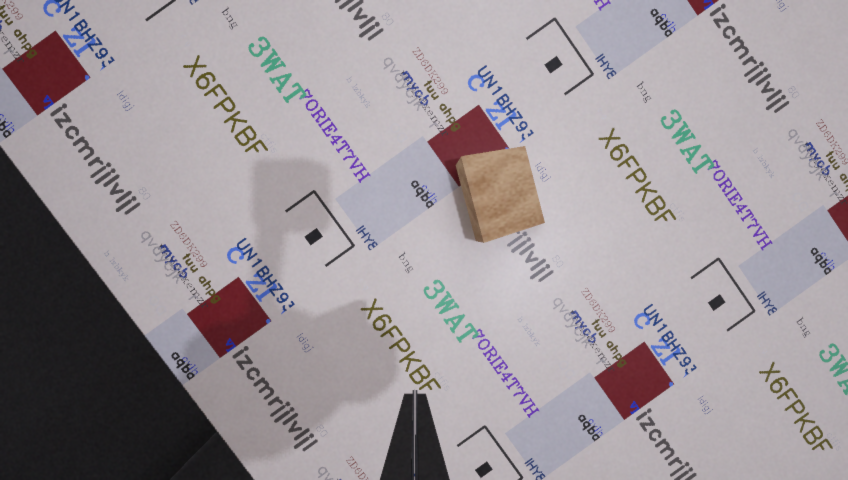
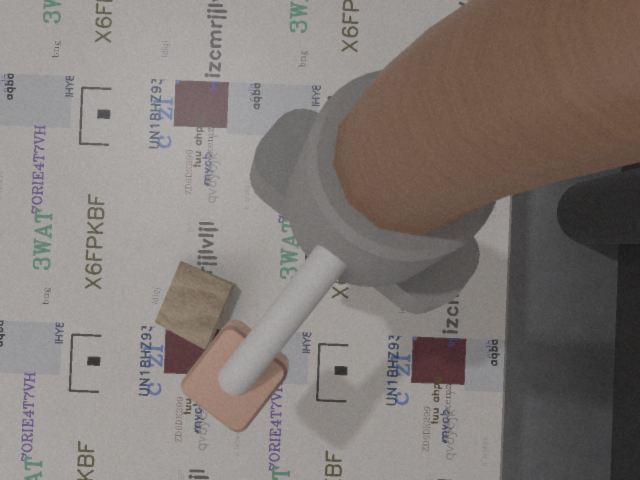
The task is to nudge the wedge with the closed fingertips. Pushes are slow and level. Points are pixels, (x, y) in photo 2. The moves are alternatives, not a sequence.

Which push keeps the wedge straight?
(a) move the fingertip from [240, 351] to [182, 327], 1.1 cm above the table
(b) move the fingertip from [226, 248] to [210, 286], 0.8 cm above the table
(b)

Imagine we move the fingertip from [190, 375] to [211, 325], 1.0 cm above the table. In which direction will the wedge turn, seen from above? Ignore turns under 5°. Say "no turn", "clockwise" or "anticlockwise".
anticlockwise

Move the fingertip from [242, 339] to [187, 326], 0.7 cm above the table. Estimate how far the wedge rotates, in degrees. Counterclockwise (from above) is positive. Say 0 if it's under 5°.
-29

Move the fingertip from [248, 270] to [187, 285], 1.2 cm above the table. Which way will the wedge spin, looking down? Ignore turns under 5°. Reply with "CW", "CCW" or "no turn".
CCW

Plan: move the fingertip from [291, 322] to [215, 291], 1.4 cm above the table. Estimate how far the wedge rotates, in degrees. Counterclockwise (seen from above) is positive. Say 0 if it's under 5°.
24

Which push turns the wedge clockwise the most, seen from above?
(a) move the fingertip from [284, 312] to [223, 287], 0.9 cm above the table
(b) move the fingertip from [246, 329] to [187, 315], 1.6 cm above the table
(b)

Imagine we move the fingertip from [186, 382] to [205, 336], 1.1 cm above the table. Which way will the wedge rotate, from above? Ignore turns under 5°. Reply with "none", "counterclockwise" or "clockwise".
counterclockwise

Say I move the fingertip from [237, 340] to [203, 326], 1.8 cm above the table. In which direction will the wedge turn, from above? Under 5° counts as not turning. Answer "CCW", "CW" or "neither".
CW

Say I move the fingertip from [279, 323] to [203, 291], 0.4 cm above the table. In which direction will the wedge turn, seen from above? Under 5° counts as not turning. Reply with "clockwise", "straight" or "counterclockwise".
counterclockwise
